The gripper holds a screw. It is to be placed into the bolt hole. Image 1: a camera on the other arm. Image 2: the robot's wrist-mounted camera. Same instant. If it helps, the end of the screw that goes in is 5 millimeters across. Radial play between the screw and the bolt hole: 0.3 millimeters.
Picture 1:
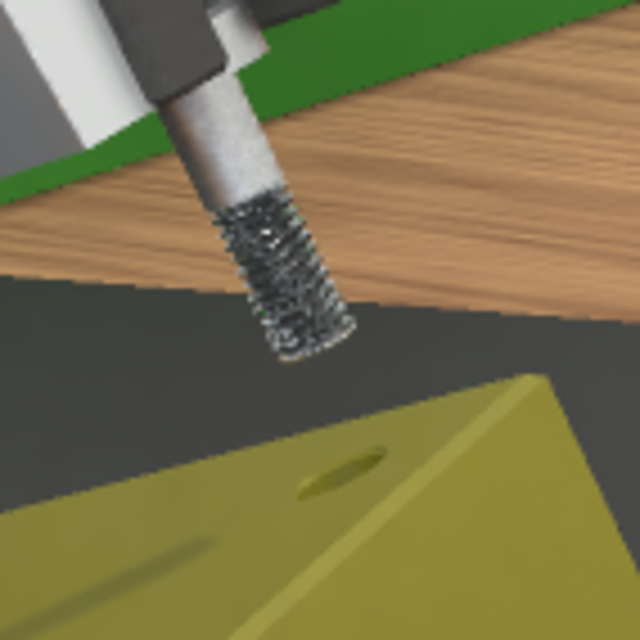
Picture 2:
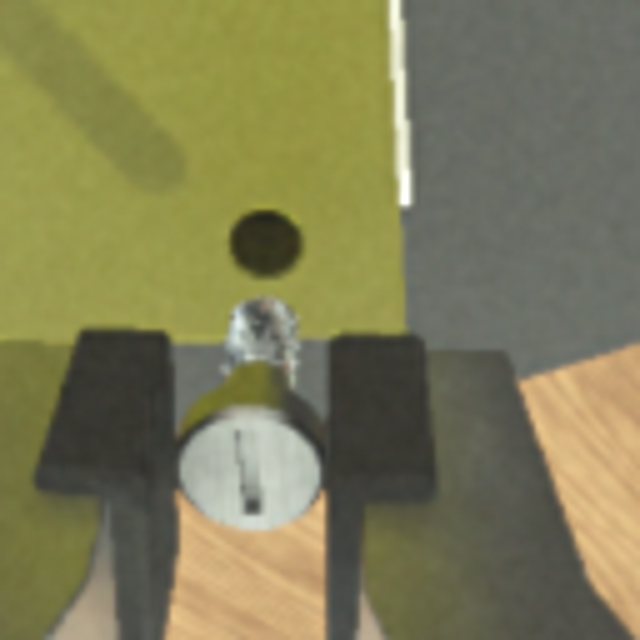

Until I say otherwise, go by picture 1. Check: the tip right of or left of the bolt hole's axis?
right
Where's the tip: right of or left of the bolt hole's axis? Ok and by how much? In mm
right, 2 mm
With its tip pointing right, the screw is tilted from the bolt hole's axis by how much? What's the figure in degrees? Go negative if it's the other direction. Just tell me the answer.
0
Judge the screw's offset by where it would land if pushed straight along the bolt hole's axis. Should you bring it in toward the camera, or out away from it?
Out away from it
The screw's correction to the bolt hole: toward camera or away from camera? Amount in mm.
Away from camera, 2 mm.
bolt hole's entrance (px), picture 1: [339, 472]
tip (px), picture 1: [318, 344]
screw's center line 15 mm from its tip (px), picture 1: [203, 109]
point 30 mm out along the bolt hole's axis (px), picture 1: [111, 7]
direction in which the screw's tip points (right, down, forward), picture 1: [0.40, 0.89, 0.21]
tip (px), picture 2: [264, 323]
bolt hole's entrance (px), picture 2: [265, 244]
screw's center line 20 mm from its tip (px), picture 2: [250, 471]
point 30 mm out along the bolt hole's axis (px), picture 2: [243, 453]
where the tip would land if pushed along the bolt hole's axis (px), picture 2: [268, 276]
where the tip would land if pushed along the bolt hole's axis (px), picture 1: [375, 463]
